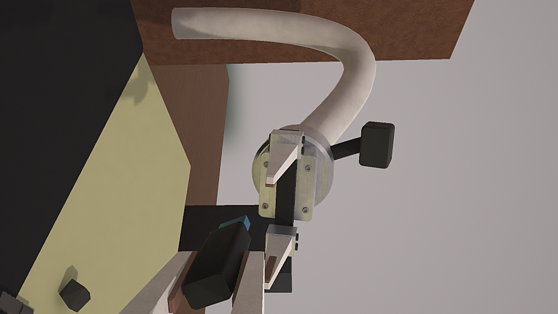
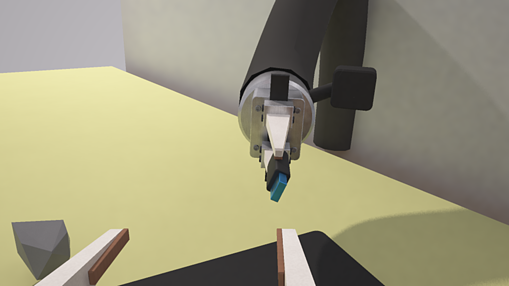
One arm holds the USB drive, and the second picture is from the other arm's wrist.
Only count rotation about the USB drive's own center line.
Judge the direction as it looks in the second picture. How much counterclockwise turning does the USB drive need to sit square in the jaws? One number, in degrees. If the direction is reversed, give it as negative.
21.0
